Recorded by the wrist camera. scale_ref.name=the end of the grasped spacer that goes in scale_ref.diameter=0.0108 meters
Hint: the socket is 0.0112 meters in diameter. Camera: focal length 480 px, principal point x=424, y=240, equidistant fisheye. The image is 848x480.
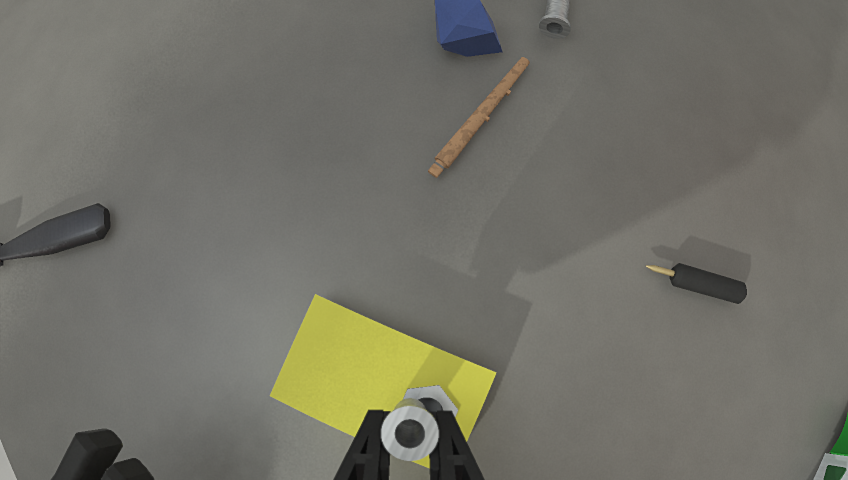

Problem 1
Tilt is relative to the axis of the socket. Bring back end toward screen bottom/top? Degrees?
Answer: Toward screen top, 2°
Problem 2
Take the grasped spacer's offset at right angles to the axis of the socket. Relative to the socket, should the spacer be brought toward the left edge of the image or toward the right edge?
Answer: It should be brought toward the right edge.
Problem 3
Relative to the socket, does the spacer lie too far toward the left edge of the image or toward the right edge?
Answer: It lies too far toward the left edge.
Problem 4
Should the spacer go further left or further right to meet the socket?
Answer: right
